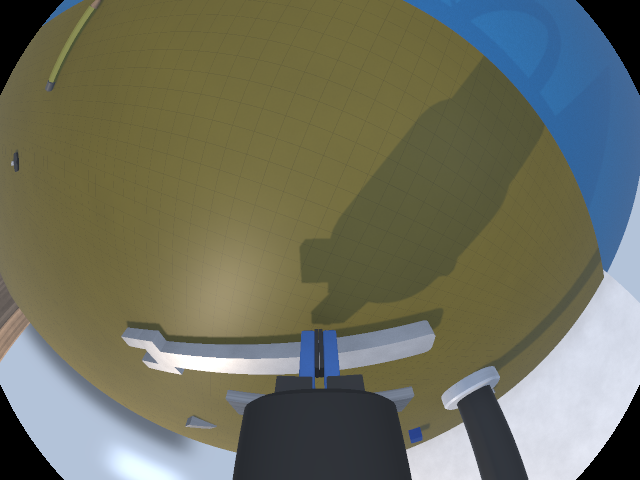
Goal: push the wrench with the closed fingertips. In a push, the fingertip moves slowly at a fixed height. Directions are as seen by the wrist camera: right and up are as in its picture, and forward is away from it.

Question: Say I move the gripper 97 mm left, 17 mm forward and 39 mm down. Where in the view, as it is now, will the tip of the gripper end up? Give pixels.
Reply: [202, 357]

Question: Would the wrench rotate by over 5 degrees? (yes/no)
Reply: no
